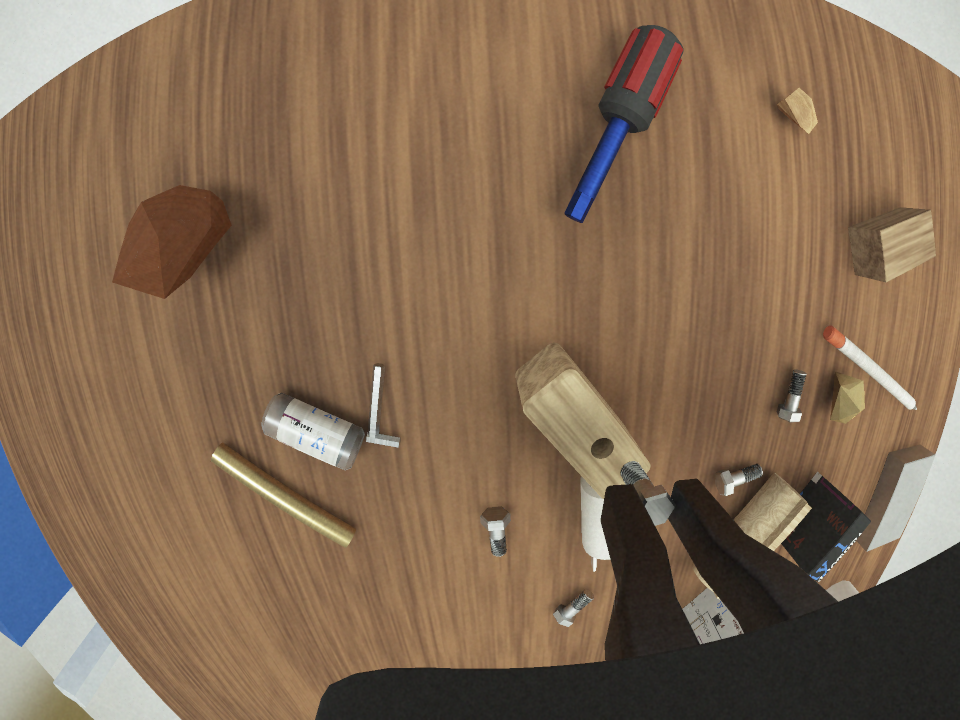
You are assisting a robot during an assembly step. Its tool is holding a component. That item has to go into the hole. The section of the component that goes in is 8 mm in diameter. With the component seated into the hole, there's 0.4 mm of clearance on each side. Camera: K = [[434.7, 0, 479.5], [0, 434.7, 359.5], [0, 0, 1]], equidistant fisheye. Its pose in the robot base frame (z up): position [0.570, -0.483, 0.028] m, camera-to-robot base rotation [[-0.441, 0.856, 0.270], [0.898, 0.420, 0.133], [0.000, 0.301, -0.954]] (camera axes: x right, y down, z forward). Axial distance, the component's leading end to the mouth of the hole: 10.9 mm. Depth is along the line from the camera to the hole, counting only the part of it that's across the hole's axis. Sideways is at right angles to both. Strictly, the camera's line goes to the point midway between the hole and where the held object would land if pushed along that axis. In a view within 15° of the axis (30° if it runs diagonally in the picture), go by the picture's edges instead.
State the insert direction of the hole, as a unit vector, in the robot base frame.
[0.00, 0.00, -1.00]
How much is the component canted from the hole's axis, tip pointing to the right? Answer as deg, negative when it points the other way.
-2
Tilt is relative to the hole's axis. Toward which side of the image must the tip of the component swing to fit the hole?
Right
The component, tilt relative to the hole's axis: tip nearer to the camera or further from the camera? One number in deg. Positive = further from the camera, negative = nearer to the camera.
-2
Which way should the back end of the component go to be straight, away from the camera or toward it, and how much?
Toward the camera, 2 degrees.
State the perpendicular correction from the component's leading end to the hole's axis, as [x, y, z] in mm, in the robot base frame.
[0.7, -8.5, 0.0]
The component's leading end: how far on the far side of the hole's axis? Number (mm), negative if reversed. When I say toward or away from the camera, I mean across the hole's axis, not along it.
6.8
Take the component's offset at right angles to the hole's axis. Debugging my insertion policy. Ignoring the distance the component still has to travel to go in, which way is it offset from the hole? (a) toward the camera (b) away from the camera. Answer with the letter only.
b
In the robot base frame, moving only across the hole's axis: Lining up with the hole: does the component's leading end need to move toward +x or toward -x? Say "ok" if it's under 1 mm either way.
ok
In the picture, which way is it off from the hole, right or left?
right
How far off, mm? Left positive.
-5.1 mm
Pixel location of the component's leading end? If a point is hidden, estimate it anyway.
[630, 470]
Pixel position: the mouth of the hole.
[602, 448]
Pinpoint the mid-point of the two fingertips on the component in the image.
[650, 501]
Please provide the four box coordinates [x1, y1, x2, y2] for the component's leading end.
[620, 460, 640, 479]
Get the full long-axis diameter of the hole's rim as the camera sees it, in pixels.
24
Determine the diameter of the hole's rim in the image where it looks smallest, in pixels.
20
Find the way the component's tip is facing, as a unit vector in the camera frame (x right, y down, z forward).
[-0.04, -0.32, 0.95]
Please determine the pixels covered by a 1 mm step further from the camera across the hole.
2.3
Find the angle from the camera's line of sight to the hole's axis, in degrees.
33
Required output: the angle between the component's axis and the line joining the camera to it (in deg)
40
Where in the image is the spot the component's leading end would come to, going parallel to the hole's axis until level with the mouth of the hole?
[621, 454]
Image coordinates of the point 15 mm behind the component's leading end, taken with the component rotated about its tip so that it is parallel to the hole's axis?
[643, 493]
